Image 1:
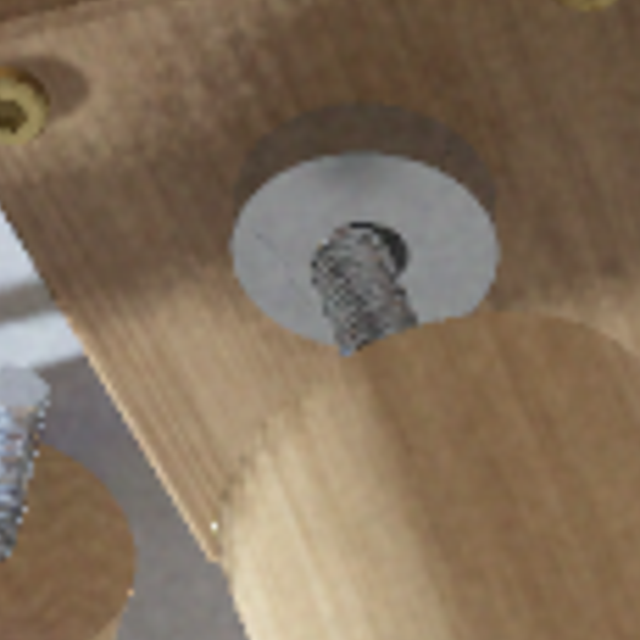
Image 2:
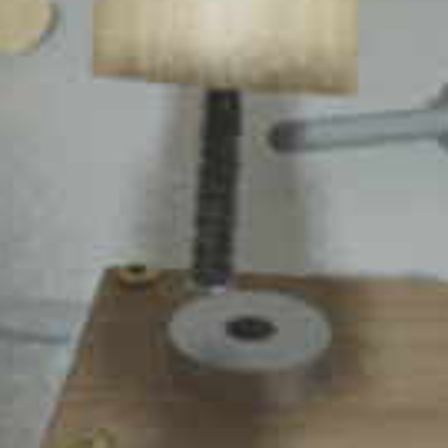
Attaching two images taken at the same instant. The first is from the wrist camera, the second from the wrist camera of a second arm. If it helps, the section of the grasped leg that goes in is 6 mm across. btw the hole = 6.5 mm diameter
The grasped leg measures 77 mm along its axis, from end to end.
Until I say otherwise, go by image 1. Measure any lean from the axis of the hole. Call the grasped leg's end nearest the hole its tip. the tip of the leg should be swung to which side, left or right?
right
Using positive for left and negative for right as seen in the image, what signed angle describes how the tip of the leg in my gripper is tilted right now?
16°
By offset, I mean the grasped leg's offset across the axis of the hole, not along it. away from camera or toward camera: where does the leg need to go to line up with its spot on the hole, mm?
away from camera, 4.7 mm
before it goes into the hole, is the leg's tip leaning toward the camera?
no
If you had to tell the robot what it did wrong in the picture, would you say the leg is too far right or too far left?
I'd say it's too far left.
